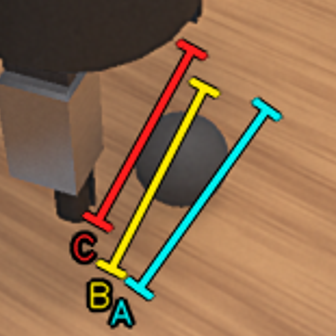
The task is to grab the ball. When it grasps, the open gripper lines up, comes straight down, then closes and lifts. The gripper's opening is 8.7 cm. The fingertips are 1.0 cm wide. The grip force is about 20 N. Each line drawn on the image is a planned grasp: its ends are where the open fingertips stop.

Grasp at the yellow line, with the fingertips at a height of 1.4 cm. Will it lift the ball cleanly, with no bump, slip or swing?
Yes
